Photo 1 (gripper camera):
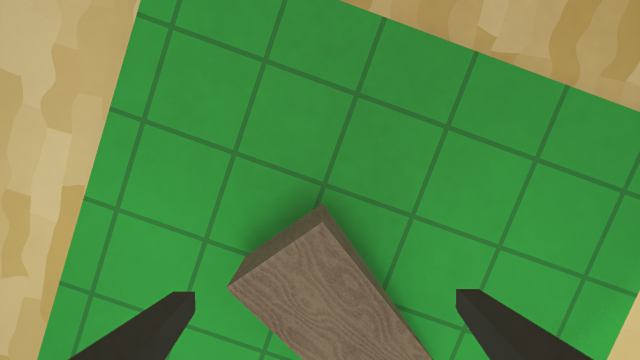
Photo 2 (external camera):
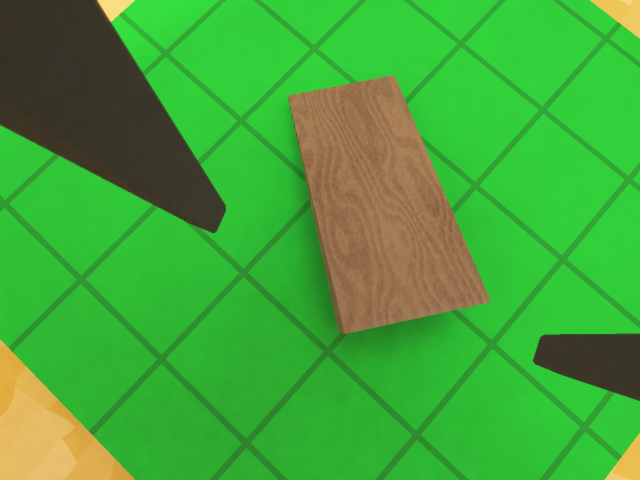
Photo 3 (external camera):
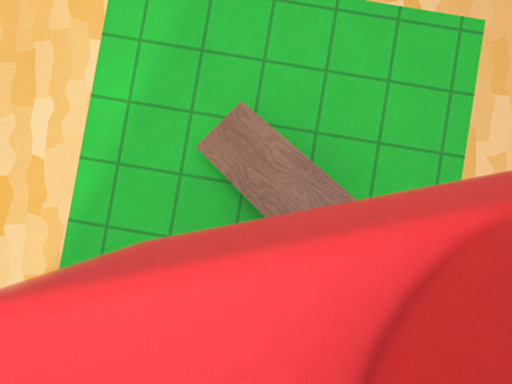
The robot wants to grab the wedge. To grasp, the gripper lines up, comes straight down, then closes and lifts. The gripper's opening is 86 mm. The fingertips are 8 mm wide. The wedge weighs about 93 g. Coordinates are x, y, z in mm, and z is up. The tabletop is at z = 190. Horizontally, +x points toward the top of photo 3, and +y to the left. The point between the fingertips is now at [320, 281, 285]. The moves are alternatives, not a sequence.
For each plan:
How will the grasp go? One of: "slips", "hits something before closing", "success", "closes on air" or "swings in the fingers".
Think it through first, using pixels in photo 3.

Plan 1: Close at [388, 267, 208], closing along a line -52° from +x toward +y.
Open fingertips: [266, 176] and [352, 108]
Their height above the table: 18 mm
Way in: a finger hits the wedge at [269, 179].
Answer: hits something before closing

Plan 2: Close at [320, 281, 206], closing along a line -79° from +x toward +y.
Open fingertips: [237, 239] and [346, 218]
Their height above the table: 16 mm
Way in: clear.
The fingers overlap it by 30 mm from their tips.
They meet a corner or a slope.
That's too steep for friction to hold.
Answer: slips
